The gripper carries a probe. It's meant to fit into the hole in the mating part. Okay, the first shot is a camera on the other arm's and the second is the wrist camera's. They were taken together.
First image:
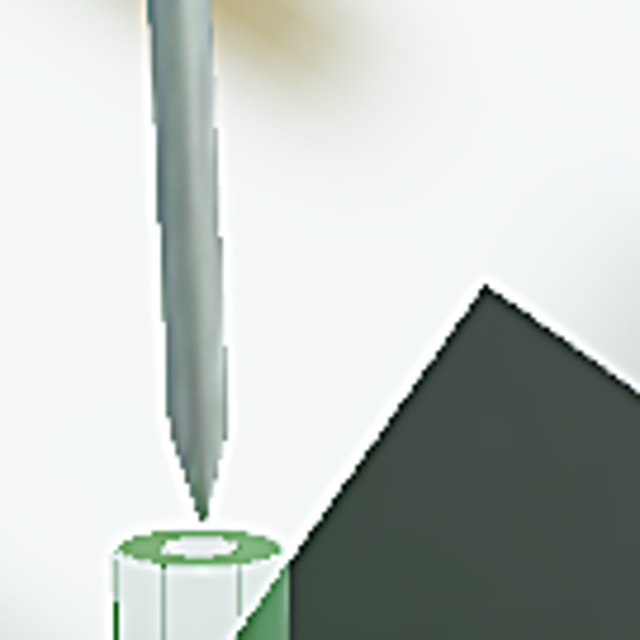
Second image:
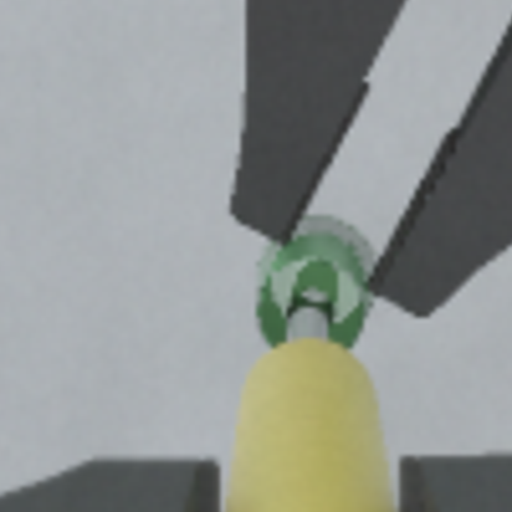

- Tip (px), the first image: (202, 519)
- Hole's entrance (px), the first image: (199, 547)
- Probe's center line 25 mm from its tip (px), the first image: (183, 93)
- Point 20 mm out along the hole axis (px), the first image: (199, 208)
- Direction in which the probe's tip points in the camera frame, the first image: [0.04, 0.96, 0.29]
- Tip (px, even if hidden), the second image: (307, 316)
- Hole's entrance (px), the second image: (310, 313)
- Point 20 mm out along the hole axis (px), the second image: (304, 344)
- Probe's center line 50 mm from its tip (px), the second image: (309, 436)
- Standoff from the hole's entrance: 2 mm
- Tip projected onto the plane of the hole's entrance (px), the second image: (308, 314)
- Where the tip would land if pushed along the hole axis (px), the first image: (202, 546)
